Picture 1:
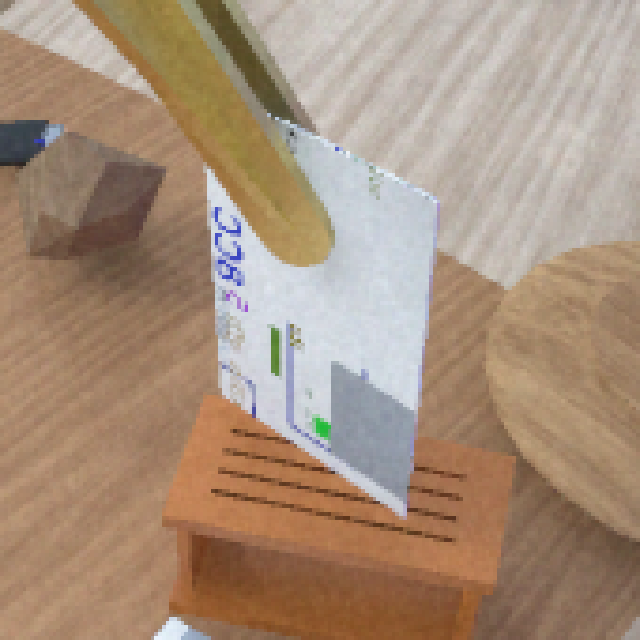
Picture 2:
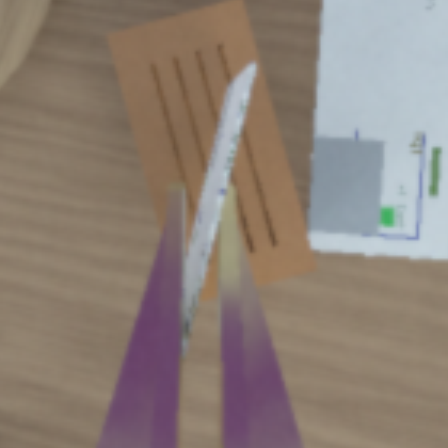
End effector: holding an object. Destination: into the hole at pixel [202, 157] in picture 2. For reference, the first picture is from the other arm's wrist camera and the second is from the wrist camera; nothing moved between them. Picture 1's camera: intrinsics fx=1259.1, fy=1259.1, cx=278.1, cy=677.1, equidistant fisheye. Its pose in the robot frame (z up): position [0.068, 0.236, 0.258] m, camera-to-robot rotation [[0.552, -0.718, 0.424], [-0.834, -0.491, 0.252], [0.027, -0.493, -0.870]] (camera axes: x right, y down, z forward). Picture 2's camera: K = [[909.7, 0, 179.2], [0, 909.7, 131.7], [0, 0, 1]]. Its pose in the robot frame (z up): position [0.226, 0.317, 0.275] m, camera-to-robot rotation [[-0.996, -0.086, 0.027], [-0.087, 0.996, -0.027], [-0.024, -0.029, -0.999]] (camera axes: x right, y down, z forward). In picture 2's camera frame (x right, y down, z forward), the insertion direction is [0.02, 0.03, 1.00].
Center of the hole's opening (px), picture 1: (342, 473)
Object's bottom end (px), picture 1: (310, 453)
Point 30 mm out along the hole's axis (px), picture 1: (352, 382)
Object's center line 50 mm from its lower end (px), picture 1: (312, 286)
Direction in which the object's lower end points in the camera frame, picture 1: [0.01, 0.50, 0.87]
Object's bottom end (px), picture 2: (205, 187)
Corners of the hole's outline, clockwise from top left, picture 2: (173, 61), (178, 60), (231, 254), (226, 255)
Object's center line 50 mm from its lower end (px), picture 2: (209, 205)
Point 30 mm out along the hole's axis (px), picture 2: (202, 157)
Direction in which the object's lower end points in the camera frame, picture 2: [0.01, -0.01, 1.00]
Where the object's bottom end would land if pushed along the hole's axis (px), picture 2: (205, 187)
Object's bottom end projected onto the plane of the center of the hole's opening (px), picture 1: (310, 462)
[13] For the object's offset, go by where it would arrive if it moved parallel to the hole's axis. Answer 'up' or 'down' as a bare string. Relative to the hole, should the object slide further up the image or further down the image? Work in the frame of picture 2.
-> up
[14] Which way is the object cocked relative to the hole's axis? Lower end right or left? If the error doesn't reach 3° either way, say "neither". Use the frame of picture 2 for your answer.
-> neither
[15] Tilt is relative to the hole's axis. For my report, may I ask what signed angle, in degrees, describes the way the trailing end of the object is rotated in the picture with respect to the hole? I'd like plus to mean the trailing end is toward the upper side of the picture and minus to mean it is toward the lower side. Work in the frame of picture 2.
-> -2°
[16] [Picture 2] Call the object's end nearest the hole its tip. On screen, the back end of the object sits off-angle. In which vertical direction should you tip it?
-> Up
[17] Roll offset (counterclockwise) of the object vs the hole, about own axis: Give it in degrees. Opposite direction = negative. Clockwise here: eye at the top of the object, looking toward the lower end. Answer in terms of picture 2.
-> -29
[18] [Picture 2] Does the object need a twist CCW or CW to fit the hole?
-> It needs a 29° twist CCW.
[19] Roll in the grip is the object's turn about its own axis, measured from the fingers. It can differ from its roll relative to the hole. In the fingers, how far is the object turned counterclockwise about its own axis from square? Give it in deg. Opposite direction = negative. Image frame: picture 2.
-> -14
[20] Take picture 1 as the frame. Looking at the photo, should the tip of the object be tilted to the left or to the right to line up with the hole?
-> To the left.
